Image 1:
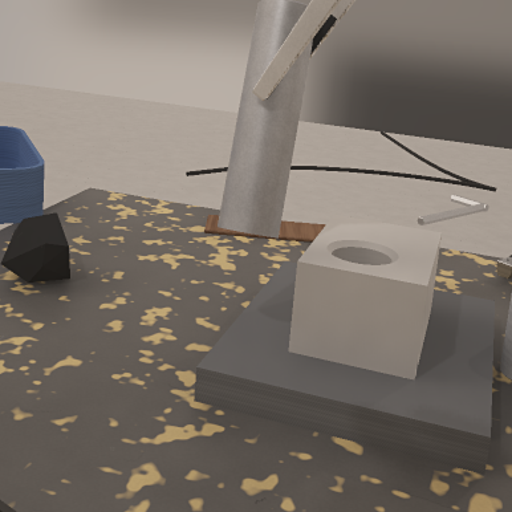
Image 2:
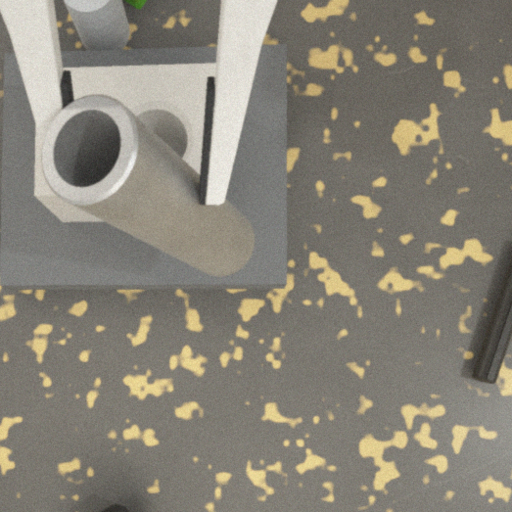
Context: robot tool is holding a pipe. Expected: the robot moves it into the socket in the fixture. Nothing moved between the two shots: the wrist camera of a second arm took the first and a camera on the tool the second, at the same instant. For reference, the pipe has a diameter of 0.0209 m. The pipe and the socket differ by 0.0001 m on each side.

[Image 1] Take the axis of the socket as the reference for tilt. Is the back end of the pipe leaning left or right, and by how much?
Right, 4°
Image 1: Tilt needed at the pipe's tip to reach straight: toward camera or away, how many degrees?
Away, 17°
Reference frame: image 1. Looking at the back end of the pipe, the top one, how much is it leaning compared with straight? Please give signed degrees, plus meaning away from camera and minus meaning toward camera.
+17°
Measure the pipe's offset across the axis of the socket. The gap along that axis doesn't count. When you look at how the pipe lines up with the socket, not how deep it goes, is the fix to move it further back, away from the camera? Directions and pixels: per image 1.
Yes
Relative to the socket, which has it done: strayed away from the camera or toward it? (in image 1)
toward
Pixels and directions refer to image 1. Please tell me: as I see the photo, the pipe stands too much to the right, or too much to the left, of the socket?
Too much to the left
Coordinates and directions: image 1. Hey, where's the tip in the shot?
(247, 232)
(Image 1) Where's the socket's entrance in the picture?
(362, 251)
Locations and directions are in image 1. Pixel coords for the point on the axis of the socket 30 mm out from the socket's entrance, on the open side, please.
(372, 169)
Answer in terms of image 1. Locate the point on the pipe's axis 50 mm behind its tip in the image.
(273, 87)
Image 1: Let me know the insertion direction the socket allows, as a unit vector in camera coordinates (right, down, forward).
[-0.08, 0.98, 0.20]
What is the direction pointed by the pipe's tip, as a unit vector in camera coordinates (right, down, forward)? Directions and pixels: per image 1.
[-0.18, 0.98, -0.09]
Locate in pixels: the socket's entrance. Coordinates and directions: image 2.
(154, 138)
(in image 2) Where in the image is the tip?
(221, 242)
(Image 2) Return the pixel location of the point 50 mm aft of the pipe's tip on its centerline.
(152, 194)
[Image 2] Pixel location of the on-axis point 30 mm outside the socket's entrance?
(140, 94)
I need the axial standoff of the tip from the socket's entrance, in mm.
7.2 mm
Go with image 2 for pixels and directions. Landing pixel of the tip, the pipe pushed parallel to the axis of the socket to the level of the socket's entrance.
(222, 247)
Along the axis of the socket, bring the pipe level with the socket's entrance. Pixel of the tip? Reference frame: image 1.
(246, 252)
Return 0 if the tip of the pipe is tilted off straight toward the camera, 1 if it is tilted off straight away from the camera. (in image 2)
0
